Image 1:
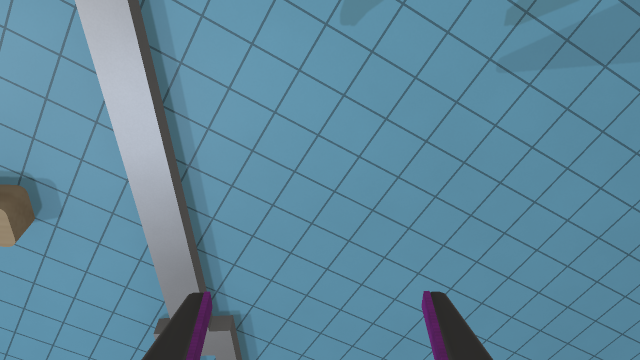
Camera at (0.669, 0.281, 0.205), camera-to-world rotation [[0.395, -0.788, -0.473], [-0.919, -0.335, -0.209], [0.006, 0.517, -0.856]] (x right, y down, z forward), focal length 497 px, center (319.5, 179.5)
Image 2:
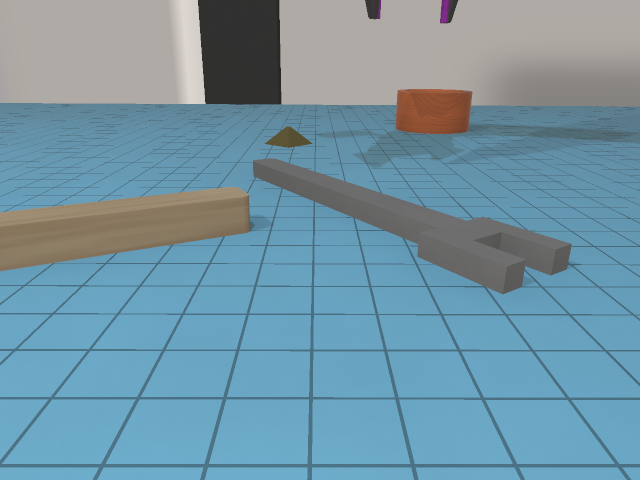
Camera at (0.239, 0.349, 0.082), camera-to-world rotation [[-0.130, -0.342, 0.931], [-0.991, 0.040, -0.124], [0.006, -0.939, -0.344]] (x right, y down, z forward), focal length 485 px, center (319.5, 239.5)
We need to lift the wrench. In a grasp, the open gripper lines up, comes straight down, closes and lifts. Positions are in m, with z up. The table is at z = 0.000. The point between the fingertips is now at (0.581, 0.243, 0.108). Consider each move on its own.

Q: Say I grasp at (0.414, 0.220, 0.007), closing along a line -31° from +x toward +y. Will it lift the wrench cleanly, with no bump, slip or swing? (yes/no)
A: no

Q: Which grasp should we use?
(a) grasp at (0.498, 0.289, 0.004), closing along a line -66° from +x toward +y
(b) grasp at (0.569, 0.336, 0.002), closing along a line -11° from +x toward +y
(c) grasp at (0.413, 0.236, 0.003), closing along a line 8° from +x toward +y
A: (a)

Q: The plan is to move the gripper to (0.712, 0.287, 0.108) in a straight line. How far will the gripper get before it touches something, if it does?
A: All the way
